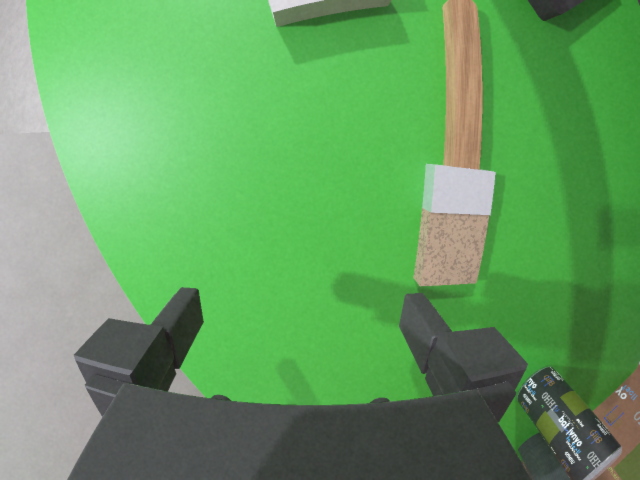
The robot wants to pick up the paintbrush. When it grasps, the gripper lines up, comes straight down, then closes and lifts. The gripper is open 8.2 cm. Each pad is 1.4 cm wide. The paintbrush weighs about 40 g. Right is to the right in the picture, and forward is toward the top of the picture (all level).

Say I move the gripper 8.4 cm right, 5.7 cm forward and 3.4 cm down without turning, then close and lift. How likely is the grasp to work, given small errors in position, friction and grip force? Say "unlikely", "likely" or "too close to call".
unlikely
